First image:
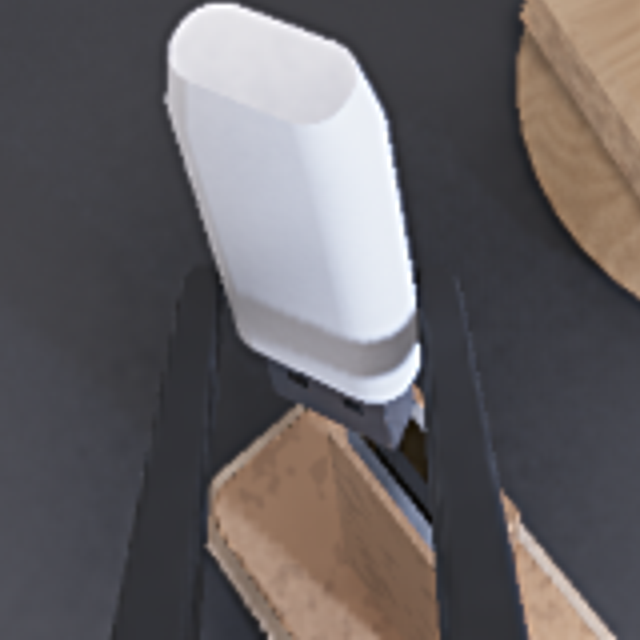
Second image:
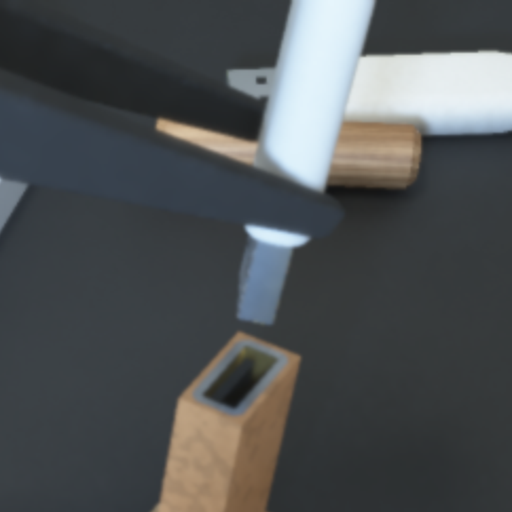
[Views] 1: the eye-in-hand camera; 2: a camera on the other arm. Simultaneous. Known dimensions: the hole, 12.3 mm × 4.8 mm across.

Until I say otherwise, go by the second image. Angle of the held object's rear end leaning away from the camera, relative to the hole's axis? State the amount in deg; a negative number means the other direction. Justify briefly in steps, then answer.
If it were straight, the held object would be seen about 53° from end-on
It's seen about 59° from end-on
Its rear end leans 59 - 53 = 6° away from the camera, so its leading end points toward the camera
Final answer: +6
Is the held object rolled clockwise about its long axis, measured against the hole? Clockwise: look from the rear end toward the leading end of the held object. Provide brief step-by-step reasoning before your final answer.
Across its leading end, its midline runs from (238, 294) to (274, 300)
Matched to the hole, that would run from (240, 291) to (272, 304)
So it's rolled about 24° counterclockwise
Final answer: no
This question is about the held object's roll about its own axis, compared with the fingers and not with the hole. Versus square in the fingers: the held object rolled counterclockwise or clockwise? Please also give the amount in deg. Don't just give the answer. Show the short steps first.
Across its leading end, its midline runs from (238, 294) to (274, 300)
Square in the fingers, that would run from (240, 299) to (272, 295)
So it's rolled about 28° clockwise
Final answer: 28° clockwise
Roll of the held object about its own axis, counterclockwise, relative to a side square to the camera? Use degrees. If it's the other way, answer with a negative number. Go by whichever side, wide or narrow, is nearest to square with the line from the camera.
+6
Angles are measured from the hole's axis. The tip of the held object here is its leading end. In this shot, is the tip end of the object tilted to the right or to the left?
It's tilted to the left.
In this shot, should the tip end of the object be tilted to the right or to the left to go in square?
It should be tilted to the right.
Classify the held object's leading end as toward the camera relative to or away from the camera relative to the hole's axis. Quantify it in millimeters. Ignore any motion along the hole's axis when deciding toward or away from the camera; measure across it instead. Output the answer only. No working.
7.6 mm away
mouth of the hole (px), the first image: (421, 470)
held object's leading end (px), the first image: (344, 398)
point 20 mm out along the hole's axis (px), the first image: (419, 389)
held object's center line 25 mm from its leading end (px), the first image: (309, 255)
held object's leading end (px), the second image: (256, 297)
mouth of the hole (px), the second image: (240, 377)
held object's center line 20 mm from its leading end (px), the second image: (293, 154)
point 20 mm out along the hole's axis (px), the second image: (267, 246)
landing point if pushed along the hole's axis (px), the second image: (247, 340)
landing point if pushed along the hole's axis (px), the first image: (347, 425)
